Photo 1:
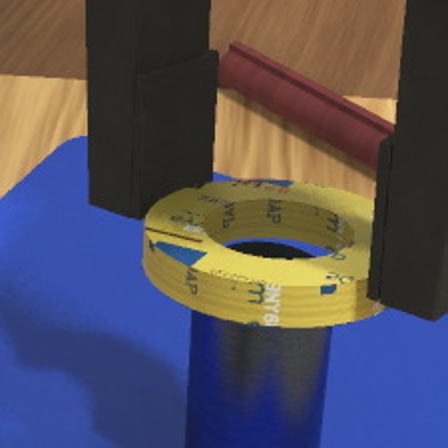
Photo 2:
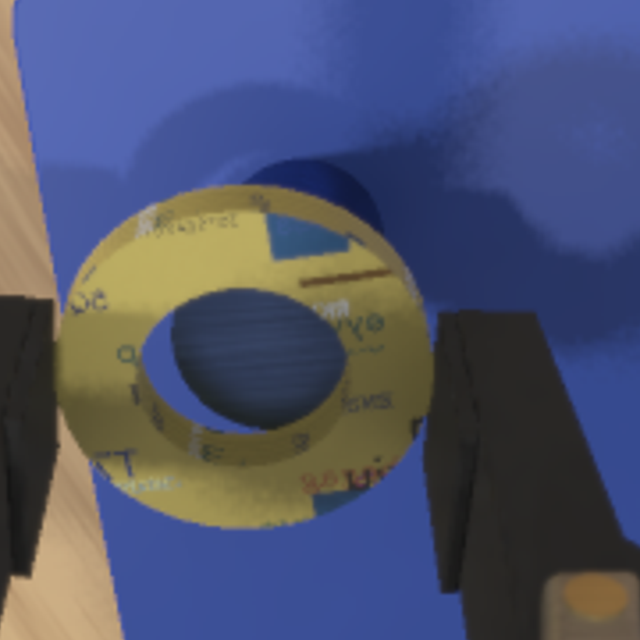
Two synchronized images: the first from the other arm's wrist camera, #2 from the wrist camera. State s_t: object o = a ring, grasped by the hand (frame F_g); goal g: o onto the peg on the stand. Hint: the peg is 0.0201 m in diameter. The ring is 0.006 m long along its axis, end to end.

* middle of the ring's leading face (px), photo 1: (275, 267)
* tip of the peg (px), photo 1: (264, 283)
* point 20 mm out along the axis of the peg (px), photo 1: (273, 163)
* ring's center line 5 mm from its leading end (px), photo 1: (277, 234)
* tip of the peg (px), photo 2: (267, 341)
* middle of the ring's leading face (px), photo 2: (244, 348)
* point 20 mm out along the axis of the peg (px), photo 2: (240, 420)
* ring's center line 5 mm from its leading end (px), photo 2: (243, 375)
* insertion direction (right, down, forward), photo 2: [0.18, -0.17, 0.97]
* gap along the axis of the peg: 4.0 mm
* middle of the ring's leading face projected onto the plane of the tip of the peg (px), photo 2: (249, 334)
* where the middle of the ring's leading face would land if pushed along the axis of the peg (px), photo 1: (273, 291)

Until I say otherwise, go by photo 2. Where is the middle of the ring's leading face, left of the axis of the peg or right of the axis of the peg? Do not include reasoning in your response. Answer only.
left

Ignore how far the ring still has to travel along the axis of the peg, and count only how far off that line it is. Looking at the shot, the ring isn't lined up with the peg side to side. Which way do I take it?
Right

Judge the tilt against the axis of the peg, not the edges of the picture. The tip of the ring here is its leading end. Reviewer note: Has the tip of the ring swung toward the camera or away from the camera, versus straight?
The tip has swung 8° toward the camera.

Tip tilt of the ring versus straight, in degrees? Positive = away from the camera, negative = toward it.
-8°

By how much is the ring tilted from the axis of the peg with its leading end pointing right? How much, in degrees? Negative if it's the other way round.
-9

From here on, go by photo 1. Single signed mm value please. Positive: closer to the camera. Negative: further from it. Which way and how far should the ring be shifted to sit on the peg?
-1.5

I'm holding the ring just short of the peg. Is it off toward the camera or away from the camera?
It's off toward the camera.
